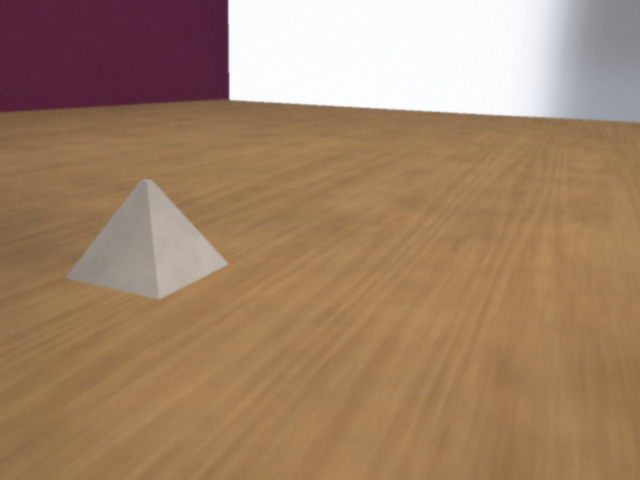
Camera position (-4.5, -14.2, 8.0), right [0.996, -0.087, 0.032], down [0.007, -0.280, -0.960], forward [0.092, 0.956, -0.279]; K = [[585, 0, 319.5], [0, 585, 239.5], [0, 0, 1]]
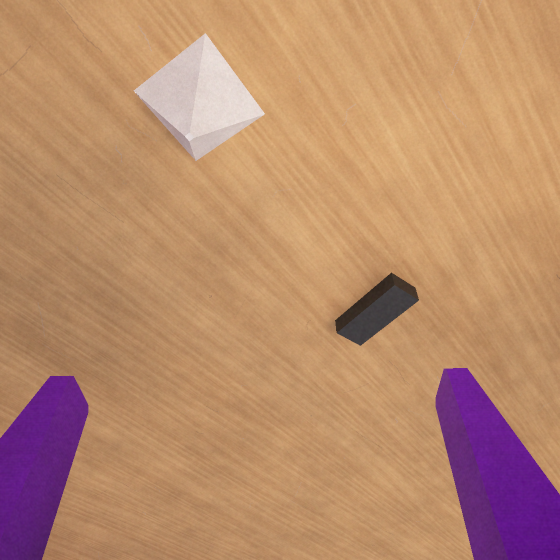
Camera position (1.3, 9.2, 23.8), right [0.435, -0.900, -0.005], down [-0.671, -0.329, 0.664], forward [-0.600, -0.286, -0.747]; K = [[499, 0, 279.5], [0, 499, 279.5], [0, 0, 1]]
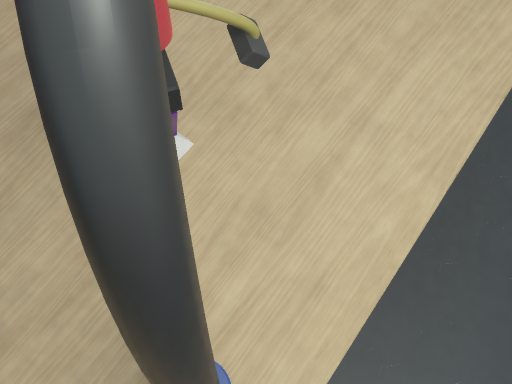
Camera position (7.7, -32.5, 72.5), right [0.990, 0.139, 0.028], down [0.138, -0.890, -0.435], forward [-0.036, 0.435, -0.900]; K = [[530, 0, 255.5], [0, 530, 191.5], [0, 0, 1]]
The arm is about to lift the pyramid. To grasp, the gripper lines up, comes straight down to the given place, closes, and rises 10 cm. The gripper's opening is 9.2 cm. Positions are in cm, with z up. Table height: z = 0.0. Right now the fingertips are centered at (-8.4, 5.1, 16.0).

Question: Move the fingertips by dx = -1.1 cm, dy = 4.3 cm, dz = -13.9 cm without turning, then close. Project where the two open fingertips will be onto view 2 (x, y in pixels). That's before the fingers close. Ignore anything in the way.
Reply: (73, 125) and (275, 118)

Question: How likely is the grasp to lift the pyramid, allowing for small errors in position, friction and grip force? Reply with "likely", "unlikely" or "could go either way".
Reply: unlikely
